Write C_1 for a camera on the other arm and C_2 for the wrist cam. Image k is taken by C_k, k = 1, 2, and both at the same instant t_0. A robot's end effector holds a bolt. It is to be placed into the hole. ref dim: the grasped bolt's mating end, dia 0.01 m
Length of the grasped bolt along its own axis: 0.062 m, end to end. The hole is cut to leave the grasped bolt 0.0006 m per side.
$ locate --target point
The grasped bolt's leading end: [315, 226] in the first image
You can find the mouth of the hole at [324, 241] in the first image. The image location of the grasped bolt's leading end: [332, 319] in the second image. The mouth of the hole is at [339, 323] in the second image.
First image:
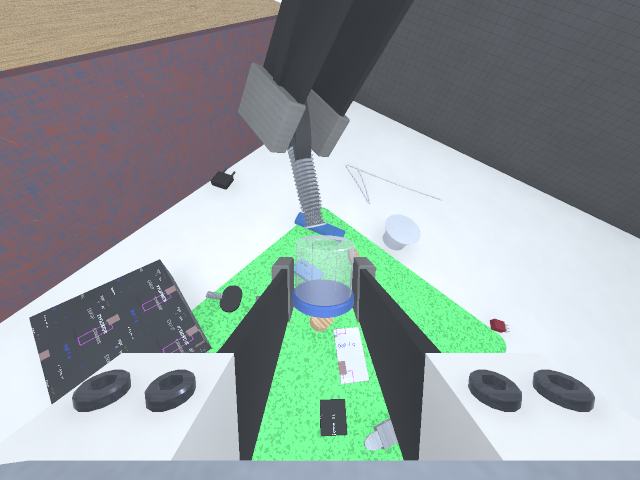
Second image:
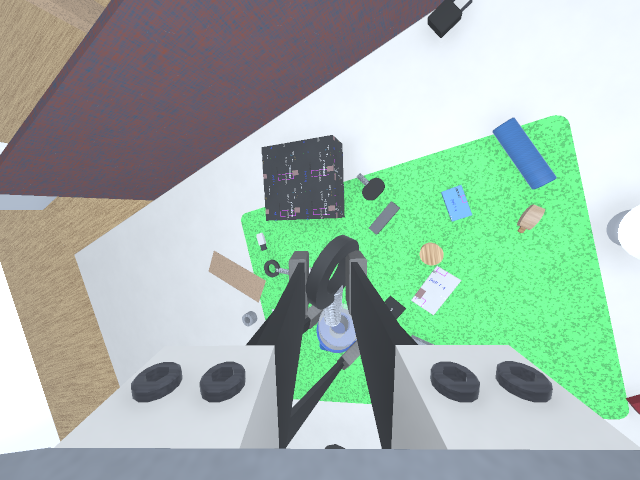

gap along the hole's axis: 7 mm
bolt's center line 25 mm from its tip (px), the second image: [333, 295]
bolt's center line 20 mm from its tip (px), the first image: [305, 179]
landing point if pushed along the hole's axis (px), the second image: [331, 321]

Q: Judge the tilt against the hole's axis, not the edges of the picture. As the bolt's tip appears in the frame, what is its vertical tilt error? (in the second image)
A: Tip tilted down

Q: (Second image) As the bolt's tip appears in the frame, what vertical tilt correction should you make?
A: Tip tilted up
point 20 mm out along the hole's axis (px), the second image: [342, 316]

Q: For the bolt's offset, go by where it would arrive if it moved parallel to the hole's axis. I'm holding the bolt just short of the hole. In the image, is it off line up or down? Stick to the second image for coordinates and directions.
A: up

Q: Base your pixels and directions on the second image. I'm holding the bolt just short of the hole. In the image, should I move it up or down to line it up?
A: down
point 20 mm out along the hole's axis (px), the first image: [326, 196]
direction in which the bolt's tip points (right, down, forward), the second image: [0.02, 0.72, 0.70]

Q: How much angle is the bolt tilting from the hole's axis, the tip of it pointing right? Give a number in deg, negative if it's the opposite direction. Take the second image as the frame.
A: +1

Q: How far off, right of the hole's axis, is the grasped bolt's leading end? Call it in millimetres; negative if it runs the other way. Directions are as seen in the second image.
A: -5
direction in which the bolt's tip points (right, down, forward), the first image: [0.20, 0.98, 0.08]
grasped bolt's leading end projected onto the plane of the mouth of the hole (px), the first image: [315, 243]
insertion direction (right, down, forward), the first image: [-0.03, 0.97, 0.25]

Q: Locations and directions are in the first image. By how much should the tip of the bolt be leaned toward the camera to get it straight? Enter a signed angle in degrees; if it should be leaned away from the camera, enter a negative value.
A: -10°

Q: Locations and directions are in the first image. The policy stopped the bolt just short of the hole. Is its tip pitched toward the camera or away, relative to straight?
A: Its tip is pitched toward the camera.
